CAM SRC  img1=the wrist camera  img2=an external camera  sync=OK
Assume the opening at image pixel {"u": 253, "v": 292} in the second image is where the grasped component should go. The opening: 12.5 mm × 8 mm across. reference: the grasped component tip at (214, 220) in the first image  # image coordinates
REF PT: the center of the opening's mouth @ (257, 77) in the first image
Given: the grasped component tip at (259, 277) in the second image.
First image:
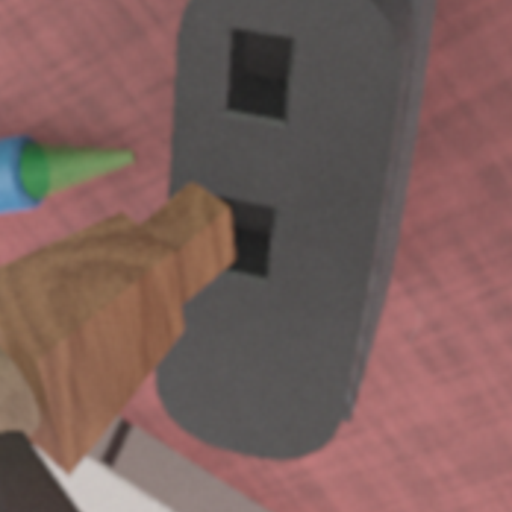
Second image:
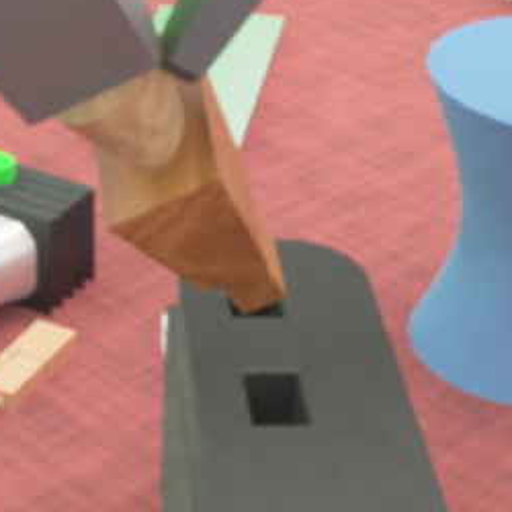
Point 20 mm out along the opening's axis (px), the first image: (219, 160)
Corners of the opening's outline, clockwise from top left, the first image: (230, 30), (291, 40), (283, 123), (224, 112)
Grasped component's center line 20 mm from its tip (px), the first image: (100, 315)
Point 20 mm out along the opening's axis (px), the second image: (261, 176)
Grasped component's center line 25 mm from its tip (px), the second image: (181, 169)
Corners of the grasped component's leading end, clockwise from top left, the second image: (233, 257), (273, 240), (286, 297), (244, 314)
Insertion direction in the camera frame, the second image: [-0.02, 0.82, 0.57]
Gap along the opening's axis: 12.1 mm
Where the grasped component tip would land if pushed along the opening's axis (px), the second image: (253, 348)
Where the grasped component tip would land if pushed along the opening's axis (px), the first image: (237, 169)

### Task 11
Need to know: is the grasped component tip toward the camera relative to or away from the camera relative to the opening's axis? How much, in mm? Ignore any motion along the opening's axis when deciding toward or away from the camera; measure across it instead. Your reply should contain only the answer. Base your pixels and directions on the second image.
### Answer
14.9 mm toward

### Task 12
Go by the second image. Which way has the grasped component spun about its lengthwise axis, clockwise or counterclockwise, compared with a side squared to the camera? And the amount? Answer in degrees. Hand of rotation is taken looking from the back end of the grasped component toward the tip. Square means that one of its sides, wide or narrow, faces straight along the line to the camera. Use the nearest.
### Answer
18° clockwise

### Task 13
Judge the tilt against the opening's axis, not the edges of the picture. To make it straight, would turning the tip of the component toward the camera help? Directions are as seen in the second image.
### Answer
Yes

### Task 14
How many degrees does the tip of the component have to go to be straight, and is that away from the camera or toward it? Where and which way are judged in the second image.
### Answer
23°, toward the camera

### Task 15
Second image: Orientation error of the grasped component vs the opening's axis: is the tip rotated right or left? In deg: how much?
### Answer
26° right

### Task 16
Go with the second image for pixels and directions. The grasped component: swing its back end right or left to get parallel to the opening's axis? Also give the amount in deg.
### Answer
26° right

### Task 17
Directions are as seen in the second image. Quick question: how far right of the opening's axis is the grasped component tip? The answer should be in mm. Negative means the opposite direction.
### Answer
0.7

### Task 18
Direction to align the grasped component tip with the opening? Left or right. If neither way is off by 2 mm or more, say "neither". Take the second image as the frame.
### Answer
neither

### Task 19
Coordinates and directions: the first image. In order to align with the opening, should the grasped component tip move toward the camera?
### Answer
Yes

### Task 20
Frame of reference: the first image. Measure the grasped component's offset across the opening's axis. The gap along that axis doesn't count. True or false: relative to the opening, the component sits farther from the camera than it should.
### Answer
True
